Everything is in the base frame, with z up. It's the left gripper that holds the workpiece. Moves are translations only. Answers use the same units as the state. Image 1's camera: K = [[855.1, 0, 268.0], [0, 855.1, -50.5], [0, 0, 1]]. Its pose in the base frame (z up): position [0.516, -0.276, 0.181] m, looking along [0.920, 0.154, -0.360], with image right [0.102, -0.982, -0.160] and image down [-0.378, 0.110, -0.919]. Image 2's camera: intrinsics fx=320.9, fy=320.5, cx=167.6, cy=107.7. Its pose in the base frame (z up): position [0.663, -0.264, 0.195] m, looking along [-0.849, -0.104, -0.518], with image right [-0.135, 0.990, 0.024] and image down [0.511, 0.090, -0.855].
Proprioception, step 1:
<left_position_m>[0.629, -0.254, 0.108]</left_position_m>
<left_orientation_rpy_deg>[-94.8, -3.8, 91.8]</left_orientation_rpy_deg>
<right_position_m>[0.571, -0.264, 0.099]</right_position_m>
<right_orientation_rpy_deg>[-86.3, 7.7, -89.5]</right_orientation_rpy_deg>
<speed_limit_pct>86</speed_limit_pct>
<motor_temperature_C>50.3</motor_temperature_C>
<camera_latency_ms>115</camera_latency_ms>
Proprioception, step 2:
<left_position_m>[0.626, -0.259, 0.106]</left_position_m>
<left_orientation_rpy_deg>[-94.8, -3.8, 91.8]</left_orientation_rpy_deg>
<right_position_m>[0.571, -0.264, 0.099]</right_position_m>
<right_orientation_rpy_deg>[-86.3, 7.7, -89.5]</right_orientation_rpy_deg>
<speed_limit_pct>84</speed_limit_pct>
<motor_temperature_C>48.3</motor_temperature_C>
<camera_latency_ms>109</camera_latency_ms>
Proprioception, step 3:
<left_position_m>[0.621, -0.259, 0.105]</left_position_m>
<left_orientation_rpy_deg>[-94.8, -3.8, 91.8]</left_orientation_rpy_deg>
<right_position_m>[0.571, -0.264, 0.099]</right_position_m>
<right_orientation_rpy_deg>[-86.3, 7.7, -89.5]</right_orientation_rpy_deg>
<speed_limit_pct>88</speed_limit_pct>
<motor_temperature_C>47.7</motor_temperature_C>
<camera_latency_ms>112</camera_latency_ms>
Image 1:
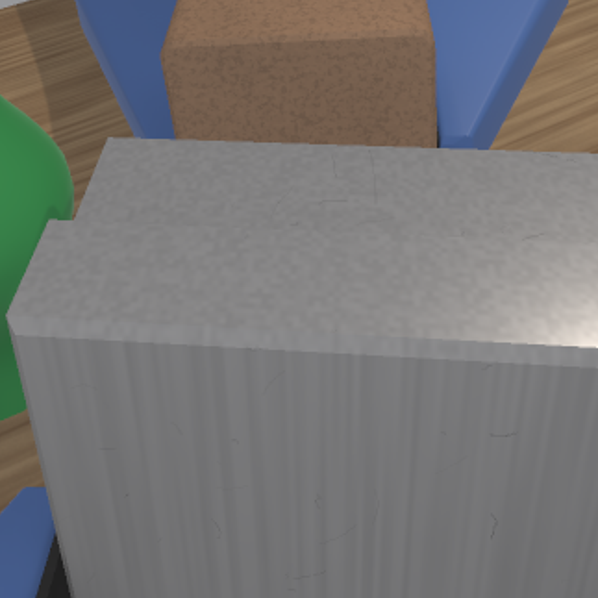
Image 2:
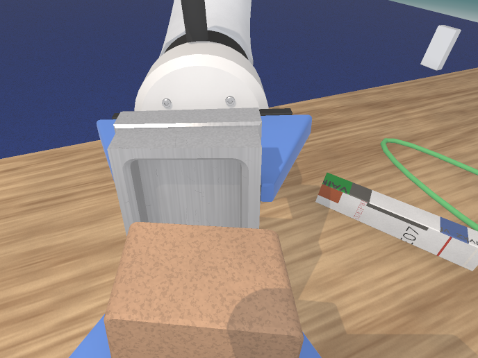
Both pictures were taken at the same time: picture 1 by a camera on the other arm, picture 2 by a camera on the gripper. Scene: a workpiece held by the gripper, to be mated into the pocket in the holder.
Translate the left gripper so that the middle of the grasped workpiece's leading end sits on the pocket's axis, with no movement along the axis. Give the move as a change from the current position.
[0.000, -0.005, -0.003]
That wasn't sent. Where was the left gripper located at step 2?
[0.626, -0.259, 0.106]
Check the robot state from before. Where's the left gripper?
[0.621, -0.259, 0.105]
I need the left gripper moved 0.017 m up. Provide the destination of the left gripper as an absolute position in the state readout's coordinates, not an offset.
[0.621, -0.259, 0.122]
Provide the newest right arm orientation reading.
[-86.3, 7.7, -89.5]
